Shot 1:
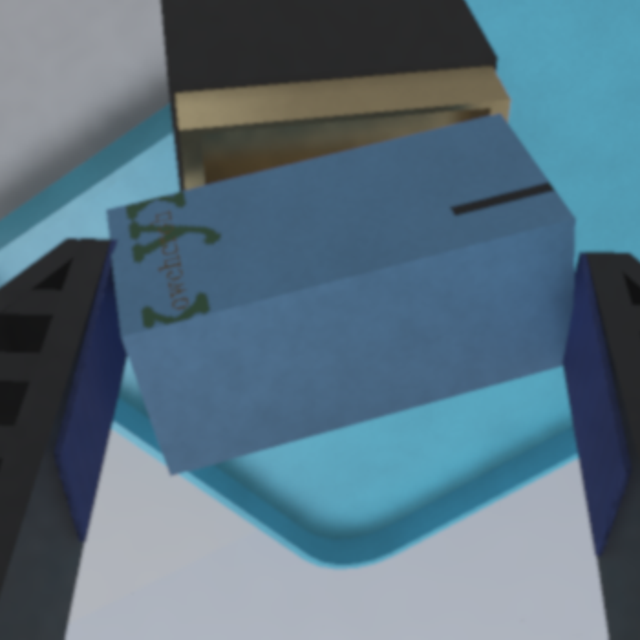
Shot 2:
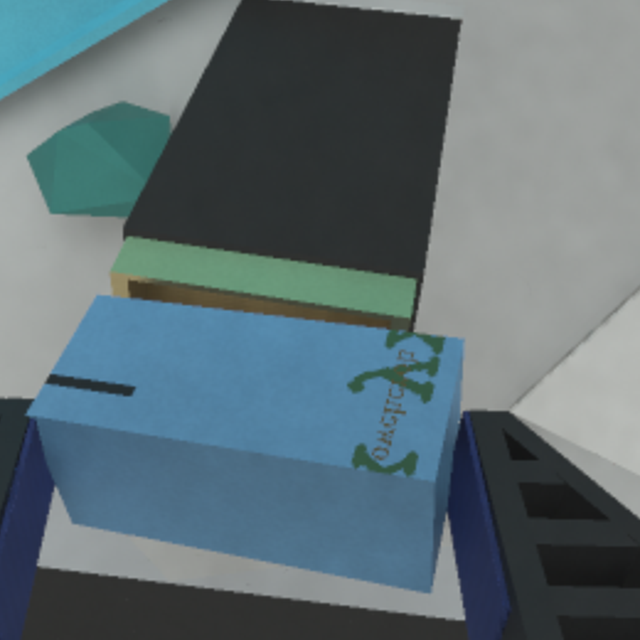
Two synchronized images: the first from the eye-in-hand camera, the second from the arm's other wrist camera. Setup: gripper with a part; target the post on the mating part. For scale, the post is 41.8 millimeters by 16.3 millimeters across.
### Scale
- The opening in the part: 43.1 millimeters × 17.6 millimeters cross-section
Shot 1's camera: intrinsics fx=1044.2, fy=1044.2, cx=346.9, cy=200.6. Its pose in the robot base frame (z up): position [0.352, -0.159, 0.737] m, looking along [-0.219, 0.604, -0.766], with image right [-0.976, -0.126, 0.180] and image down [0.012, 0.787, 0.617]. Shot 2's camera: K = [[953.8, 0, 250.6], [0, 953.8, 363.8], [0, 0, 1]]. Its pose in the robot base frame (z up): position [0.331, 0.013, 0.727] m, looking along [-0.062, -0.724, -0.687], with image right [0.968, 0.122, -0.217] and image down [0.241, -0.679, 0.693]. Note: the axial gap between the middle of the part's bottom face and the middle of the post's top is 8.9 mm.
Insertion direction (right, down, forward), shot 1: [-0.18, -0.62, 0.77]
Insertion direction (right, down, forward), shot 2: [0.22, -0.69, 0.69]
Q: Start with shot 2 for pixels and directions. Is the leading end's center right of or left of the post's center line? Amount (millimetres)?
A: Right, 4.6 mm
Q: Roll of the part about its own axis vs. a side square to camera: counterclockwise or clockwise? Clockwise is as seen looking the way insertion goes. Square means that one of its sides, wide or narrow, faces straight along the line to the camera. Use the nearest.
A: Counterclockwise
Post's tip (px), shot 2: (255, 337)
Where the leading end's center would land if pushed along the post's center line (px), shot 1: (309, 187)
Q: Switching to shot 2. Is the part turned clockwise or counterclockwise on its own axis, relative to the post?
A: Counterclockwise
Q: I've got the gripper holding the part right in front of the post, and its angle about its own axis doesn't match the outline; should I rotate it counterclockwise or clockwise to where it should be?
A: Rotate it 7.0° clockwise.
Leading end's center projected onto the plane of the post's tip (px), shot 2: (292, 329)
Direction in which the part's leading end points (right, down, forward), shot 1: [-0.25, -0.58, 0.78]
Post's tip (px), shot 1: (348, 166)
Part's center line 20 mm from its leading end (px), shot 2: (234, 494)
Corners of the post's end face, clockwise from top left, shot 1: (179, 129), (511, 99), (497, 199), (189, 232)
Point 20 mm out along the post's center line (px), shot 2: (222, 443)
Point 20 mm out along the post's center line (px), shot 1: (379, 270)
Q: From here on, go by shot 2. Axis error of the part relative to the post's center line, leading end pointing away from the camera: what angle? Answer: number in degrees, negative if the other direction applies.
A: -3.0
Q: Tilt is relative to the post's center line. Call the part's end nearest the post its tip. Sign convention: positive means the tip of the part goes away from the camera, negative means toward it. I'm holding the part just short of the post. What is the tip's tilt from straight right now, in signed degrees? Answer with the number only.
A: -3.0
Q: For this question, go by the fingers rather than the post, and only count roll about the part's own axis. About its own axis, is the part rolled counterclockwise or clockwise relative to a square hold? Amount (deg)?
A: Counterclockwise, 7.9°
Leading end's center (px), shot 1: (319, 230)
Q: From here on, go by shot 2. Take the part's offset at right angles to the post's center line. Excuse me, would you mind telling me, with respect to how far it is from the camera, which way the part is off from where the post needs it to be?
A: Too near the camera
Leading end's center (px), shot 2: (279, 374)
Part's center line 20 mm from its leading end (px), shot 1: (362, 341)
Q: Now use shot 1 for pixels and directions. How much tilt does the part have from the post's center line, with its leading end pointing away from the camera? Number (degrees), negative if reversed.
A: 1.3
